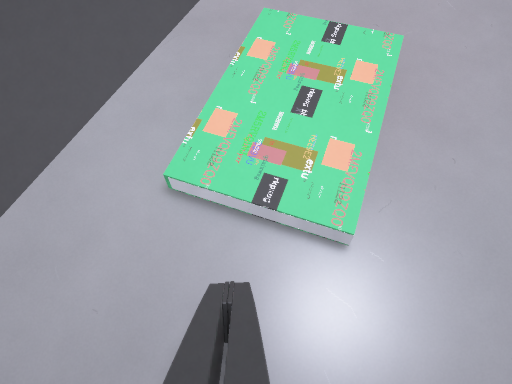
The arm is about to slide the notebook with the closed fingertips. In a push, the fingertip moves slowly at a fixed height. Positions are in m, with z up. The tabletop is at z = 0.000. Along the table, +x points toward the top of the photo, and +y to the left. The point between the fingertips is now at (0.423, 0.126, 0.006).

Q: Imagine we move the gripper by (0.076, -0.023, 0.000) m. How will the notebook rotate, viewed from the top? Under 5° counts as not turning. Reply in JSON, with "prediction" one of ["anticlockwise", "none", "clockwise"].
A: {"prediction": "none"}

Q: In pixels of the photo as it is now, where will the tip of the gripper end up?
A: (285, 136)

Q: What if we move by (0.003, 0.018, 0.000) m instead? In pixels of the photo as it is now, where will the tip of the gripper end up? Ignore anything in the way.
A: (180, 292)

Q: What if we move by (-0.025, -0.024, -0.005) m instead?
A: (299, 377)

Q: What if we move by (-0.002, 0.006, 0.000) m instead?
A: (213, 304)

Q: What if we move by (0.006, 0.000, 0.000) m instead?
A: (231, 283)
